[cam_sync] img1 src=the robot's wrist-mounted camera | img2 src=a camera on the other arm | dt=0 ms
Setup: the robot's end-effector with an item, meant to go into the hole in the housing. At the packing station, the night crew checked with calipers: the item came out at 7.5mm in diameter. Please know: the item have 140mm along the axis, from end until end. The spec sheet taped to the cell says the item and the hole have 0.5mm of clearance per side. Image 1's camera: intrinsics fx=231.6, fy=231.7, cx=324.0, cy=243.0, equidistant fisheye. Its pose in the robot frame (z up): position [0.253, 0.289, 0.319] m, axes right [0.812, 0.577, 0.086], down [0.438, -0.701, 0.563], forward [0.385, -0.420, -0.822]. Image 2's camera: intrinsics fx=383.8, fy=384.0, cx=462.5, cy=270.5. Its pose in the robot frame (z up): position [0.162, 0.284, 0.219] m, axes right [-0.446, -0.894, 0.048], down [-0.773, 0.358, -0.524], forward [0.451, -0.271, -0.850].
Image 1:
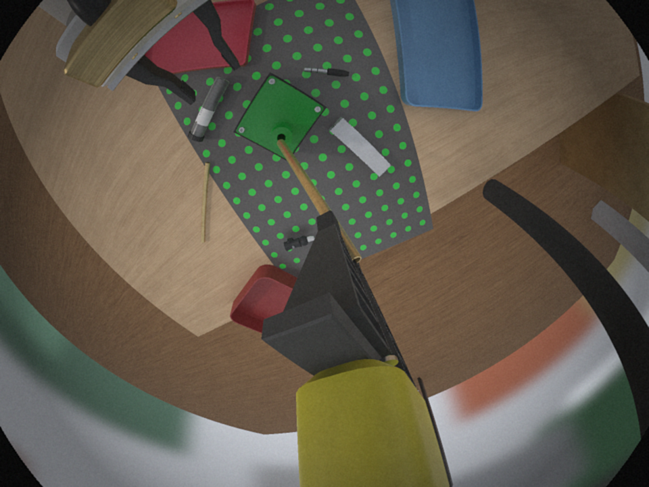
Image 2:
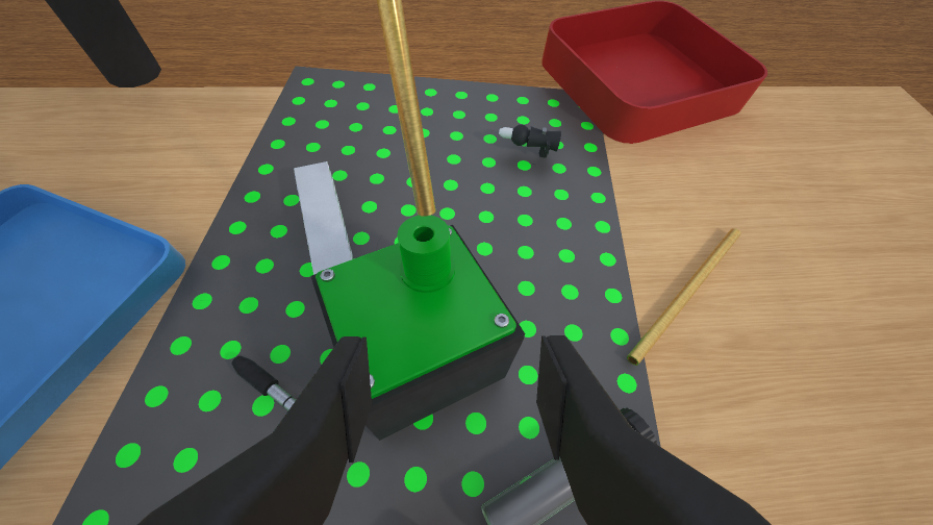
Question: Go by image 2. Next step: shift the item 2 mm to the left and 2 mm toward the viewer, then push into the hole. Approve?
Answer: Not yet. Tilt the item's back end 3.8° to the right and 21.2° toward the viewer, pivoting on its tip. Then make that move, and guide it straight in.
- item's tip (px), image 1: (280, 142)
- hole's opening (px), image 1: (281, 137)
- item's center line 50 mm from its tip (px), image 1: (298, 170)
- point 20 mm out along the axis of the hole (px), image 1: (281, 142)
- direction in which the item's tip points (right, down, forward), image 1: [-0.41, -0.74, 0.54]
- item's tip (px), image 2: (426, 212)
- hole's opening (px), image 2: (423, 233)
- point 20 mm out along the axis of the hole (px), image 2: (419, 197)
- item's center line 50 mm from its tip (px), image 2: (402, 73)
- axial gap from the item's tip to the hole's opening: 10 mm
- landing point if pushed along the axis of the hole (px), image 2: (428, 229)
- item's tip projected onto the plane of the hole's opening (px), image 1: (280, 140)
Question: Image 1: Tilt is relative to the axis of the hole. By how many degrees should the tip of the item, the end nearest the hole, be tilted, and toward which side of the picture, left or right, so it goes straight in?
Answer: 15.2° to the right
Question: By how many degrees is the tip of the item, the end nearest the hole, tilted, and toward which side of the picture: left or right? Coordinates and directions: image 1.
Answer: 15.2° to the left
